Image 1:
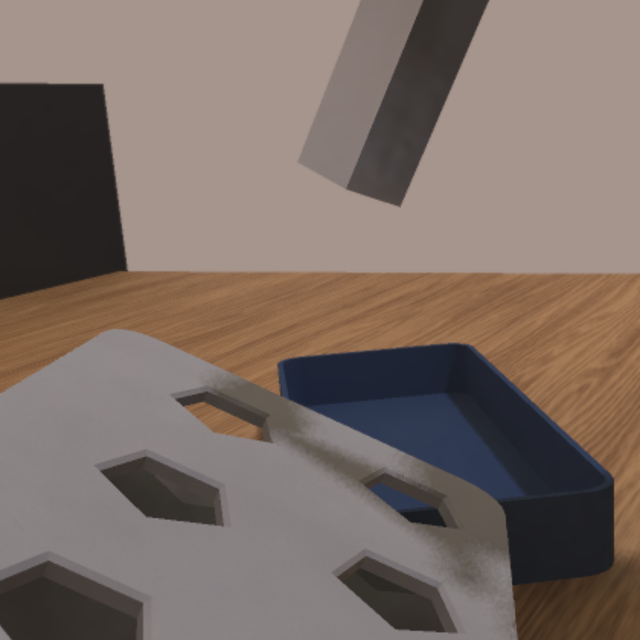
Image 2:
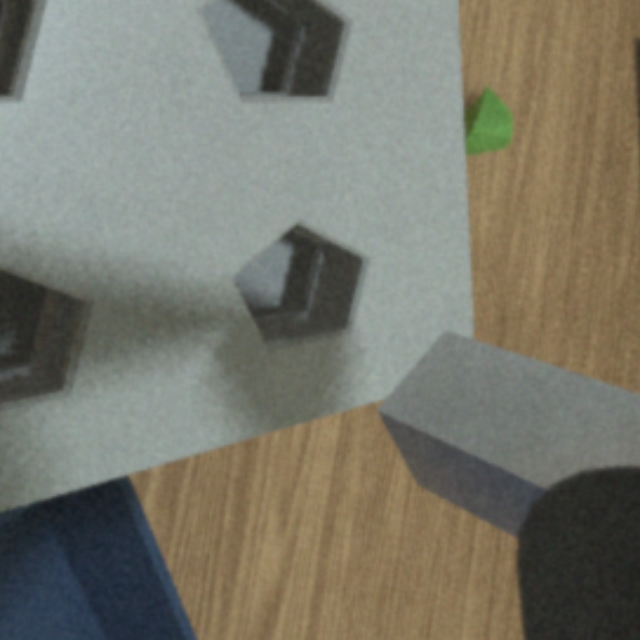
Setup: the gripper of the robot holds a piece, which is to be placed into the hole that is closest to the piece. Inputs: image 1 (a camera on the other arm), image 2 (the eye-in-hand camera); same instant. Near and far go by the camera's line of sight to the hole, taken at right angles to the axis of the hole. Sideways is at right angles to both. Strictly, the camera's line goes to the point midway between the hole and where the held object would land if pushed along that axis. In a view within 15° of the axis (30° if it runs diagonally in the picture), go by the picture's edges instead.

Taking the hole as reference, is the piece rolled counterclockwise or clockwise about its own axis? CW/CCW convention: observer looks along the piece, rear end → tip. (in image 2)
Counterclockwise
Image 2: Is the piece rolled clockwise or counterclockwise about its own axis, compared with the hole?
Counterclockwise
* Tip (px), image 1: (350, 183)
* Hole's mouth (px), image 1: (228, 413)
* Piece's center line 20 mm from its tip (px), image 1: (384, 100)
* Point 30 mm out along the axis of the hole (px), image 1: (275, 303)
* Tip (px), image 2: (454, 406)
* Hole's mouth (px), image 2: (305, 288)
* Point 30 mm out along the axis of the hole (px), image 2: (378, 317)
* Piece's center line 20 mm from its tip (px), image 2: (530, 438)
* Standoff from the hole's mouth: 61.6 mm
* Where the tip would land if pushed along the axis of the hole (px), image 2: (287, 327)
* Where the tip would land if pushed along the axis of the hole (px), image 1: (250, 412)
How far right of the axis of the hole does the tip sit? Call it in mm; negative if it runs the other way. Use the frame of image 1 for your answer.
+4.9
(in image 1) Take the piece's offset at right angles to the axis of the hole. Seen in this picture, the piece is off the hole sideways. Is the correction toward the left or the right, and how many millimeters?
Toward the left, 4.9 mm
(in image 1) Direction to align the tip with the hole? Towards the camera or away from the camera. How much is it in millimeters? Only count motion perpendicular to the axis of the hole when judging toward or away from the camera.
7.4 mm towards
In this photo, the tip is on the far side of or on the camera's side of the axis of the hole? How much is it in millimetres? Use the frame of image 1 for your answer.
7.4 mm to the far side
